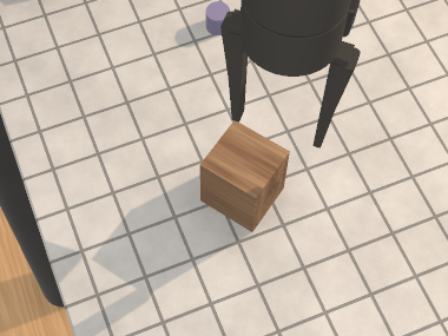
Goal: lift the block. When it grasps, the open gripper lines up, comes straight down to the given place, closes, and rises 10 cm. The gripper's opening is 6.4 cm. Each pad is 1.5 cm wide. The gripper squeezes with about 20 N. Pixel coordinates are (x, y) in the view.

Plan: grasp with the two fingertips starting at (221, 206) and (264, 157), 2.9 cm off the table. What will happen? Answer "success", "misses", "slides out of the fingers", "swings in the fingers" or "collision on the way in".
success
